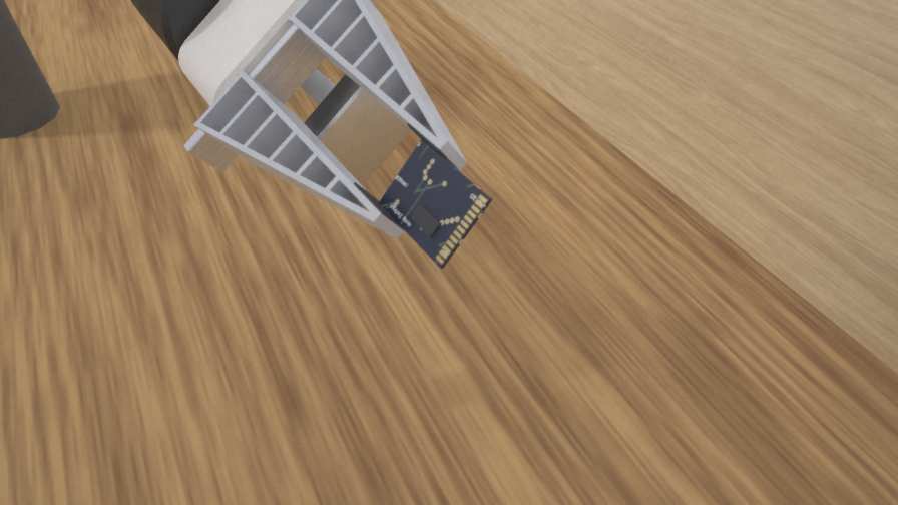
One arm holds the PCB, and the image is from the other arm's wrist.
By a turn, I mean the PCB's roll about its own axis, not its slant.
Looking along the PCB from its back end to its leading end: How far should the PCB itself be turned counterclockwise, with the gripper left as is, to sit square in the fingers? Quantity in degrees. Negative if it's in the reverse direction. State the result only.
12

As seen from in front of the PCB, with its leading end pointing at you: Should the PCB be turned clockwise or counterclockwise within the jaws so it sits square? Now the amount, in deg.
Clockwise, 12°

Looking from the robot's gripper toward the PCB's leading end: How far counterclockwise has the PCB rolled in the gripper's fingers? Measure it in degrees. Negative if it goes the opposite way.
-12
